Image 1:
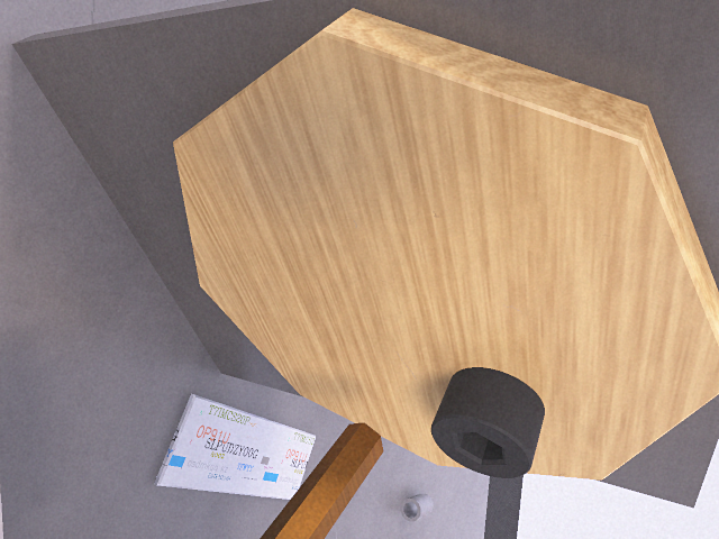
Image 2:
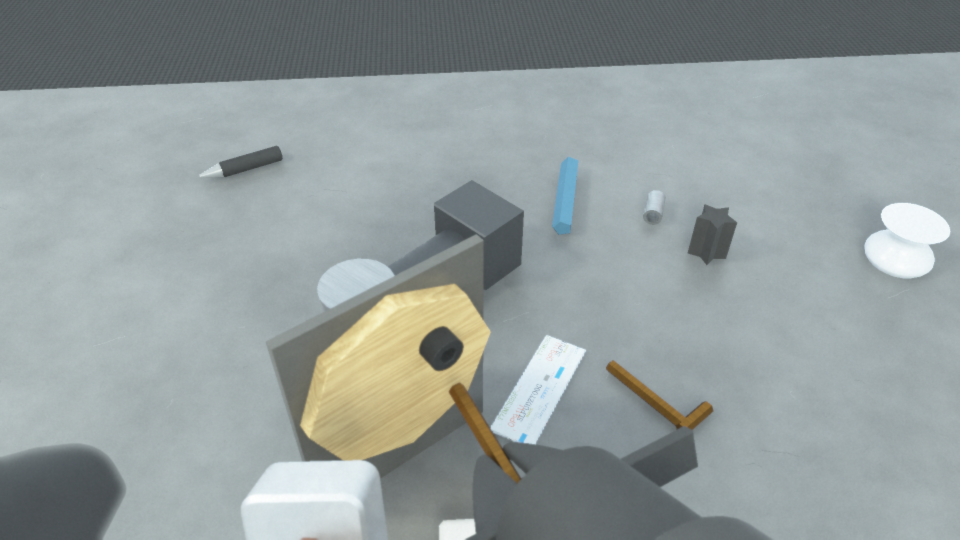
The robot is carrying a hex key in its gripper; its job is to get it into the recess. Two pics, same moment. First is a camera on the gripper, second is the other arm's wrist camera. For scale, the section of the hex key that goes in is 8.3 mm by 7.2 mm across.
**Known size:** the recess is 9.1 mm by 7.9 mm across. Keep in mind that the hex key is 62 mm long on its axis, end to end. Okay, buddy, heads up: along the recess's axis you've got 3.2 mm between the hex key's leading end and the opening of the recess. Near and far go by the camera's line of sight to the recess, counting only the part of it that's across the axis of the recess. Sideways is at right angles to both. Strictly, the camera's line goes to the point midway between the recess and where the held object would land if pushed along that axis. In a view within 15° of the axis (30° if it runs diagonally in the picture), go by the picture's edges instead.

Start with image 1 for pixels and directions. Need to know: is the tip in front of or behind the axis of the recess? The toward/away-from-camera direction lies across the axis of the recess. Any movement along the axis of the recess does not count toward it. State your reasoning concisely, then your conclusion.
Image 1: tip at (367, 435), recess at (478, 449)
Image 2: tip at (455, 387), recess at (448, 356)
Let g be the gap along the axis, d the offset away from image 1's camera, and s the offset to the right in image 1
s ≈ -19.2 mm
In image 1 it looks 5.7 mm out along the axis: 0.88 g + 0.46 d + 0.05 s = 5.7
In image 2 it looks -7.9 mm across the axis (right is positive): 0.7 d + 0.72 s = -7.9
Solving: g = 3.1 mm, d = 8.5 mm
Final answer: behind

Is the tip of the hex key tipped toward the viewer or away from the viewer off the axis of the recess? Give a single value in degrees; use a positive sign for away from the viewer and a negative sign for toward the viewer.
7

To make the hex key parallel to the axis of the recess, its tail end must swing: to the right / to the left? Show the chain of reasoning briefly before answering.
Tip at (367, 435)
20 mm back along its center line: (303, 523)
If it were straight, that would be at (316, 537)
The difference has a component of 16.1 px to the left
At about 6.05 px/mm, that's 16.1 / 6.05 = 2.7 mm
Its tail end leans asin(2.7 / 20) = 8° that way, so its tip points to the right
Final answer: right
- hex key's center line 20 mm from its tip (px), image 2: (475, 420)
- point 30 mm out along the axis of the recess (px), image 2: (489, 398)
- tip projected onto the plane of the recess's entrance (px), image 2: (451, 383)
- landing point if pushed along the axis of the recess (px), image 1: (374, 421)

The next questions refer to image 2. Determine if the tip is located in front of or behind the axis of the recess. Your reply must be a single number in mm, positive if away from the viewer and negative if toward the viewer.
19.4

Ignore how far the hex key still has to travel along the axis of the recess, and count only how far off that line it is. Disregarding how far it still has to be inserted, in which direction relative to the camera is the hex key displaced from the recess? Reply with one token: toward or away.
away
